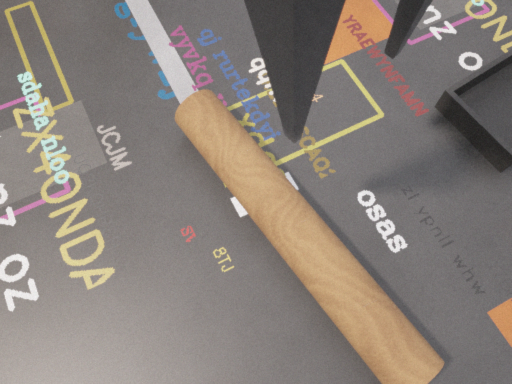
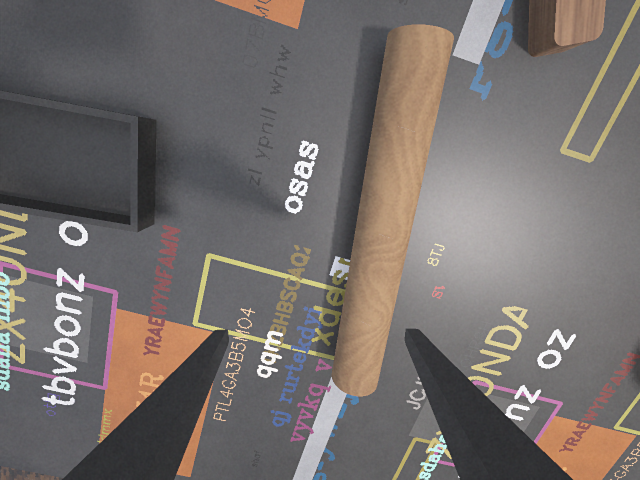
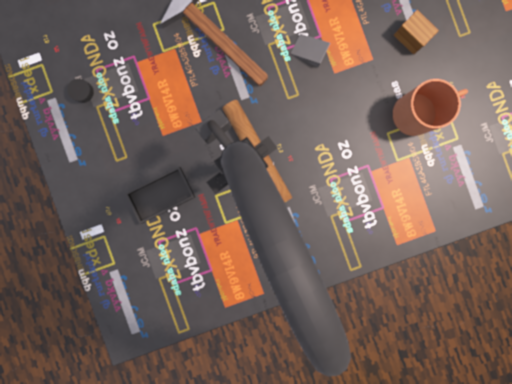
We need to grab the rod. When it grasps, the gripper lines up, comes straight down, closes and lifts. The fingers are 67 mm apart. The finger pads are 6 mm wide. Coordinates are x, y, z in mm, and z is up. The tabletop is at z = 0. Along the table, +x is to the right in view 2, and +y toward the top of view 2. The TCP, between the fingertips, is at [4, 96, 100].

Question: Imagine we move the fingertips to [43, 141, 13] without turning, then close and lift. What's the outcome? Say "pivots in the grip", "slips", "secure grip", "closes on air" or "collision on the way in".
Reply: secure grip
